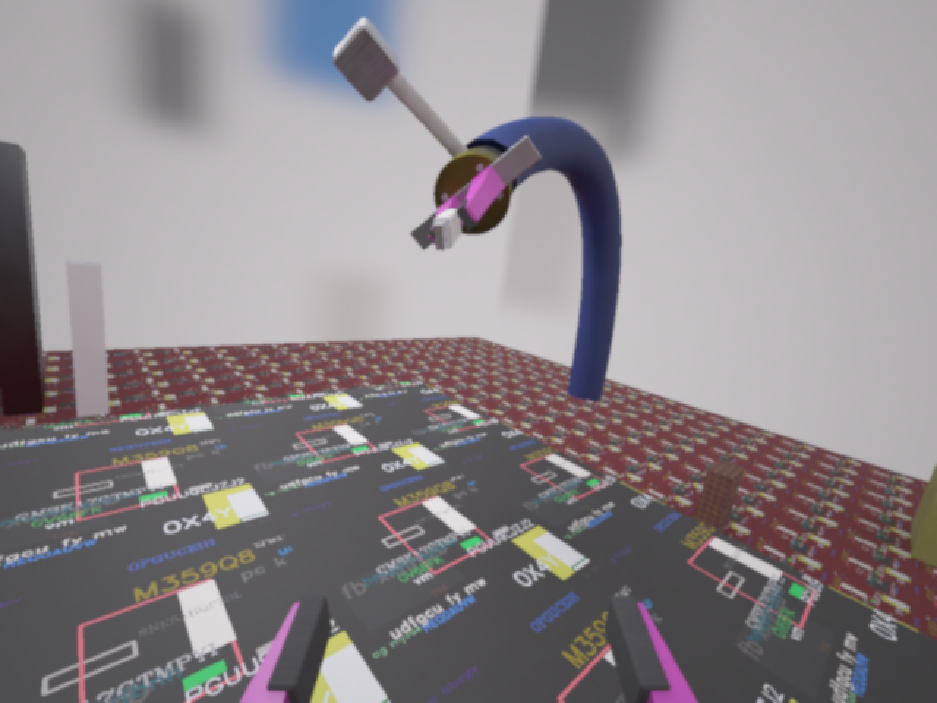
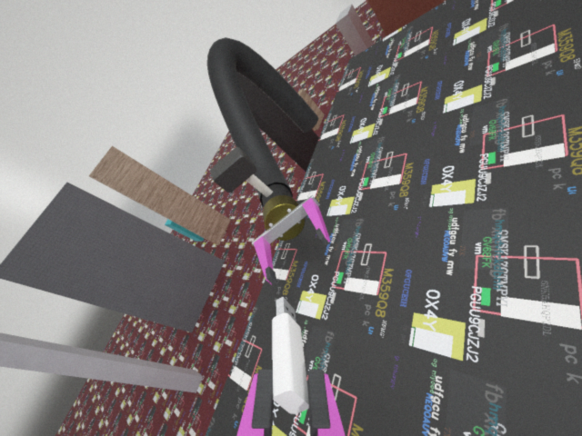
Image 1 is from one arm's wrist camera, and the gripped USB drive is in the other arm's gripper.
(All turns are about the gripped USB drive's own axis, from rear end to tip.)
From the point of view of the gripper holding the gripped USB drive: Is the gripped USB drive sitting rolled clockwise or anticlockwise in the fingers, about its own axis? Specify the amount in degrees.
anticlockwise, 31 degrees
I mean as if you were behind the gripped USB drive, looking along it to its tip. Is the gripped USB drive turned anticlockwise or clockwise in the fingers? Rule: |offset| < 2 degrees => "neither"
anticlockwise
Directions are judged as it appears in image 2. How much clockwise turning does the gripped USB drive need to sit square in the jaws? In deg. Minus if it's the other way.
+31
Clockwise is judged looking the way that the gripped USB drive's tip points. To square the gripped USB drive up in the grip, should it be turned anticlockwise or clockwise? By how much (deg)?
clockwise, 31 degrees
